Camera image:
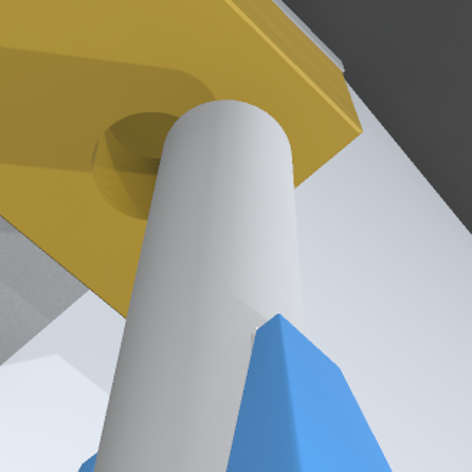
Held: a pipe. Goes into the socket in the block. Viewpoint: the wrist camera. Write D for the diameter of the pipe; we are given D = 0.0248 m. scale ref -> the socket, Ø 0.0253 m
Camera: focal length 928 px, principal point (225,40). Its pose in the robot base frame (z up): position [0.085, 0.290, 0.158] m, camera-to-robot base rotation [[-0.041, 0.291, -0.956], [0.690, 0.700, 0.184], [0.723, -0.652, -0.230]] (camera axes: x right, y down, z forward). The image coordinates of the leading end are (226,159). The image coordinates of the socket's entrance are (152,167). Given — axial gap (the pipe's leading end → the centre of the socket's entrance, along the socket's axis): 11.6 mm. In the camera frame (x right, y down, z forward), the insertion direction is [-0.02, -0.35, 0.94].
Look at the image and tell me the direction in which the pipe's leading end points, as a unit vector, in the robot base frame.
[-1.00, -0.05, 0.03]
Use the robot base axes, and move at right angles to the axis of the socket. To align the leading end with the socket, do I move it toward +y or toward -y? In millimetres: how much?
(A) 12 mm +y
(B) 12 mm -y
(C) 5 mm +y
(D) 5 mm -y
D
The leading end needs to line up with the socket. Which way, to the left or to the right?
left
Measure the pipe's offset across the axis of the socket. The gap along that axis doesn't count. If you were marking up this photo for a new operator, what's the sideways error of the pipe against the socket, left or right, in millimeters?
Right, 15 mm
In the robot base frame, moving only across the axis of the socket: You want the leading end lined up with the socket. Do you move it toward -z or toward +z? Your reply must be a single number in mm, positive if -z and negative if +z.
16
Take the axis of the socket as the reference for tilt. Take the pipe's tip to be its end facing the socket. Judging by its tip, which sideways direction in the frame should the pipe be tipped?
Left
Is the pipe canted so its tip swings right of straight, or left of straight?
Right
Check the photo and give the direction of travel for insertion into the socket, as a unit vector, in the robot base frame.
[-1.00, -0.09, 0.00]
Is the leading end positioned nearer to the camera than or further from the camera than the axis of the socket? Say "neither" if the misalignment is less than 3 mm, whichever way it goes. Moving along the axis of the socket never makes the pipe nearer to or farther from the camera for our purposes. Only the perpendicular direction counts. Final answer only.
nearer
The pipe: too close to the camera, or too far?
Too close
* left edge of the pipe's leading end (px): (162,155)
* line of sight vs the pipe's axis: 28°
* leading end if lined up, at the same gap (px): (149,196)
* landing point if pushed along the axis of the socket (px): (225,132)
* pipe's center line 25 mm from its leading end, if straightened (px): (230,230)
